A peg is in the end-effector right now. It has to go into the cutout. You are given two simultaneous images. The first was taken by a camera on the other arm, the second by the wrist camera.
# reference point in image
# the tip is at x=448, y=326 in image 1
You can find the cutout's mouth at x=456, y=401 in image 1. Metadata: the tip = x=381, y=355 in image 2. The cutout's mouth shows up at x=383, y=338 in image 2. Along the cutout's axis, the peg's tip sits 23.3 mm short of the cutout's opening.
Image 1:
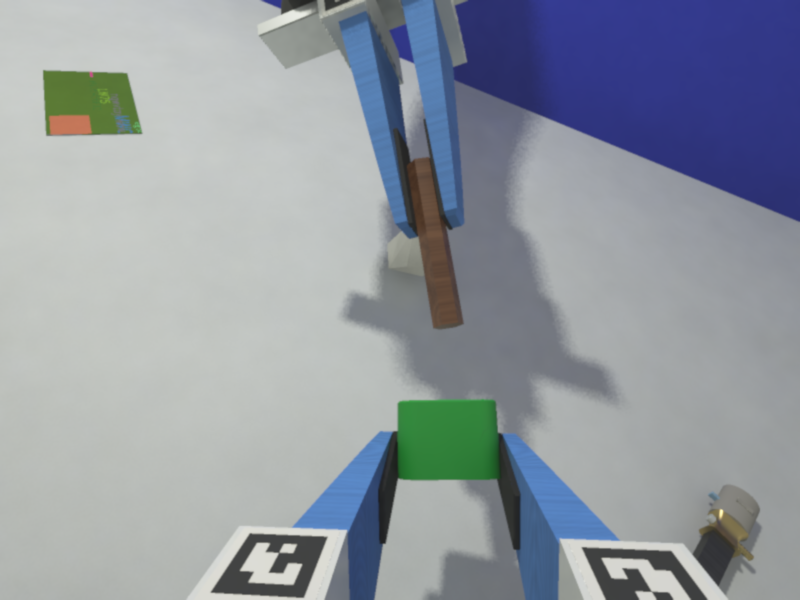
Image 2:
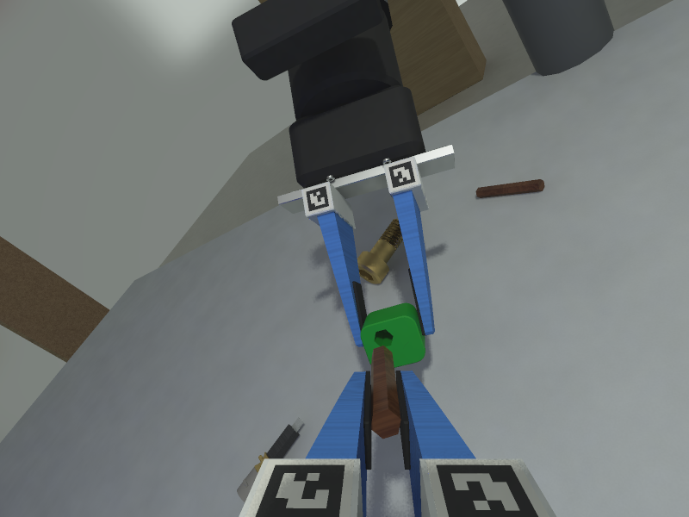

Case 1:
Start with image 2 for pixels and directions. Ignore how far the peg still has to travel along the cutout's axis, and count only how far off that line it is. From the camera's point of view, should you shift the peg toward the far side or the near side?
The far side

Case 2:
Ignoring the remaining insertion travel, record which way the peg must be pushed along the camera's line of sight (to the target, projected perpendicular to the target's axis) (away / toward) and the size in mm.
Away, 2 mm

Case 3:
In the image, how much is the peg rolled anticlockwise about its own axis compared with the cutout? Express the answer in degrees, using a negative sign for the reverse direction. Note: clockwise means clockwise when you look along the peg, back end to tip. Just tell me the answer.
+2

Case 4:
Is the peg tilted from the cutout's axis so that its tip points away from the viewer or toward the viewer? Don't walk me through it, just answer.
Away

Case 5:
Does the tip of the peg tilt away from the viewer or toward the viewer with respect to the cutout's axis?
Away

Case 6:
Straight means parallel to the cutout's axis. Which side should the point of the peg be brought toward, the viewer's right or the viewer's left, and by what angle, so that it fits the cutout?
The viewer's right, 5°

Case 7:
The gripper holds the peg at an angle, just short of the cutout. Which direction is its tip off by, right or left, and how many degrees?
Left, 5 degrees

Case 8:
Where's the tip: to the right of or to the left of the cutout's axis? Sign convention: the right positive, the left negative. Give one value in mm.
+1
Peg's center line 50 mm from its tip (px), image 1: x=424, y=184
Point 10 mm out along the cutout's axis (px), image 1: x=455, y=368
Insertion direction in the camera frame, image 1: [0.01, 0.96, -0.28]
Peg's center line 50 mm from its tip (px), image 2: x=384, y=411
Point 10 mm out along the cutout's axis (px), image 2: x=381, y=346
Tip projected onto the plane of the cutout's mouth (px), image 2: x=385, y=336
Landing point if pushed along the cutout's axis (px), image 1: x=451, y=401

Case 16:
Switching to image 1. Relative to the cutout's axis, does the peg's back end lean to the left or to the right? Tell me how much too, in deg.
Left, 7°

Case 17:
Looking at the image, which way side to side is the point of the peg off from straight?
Right
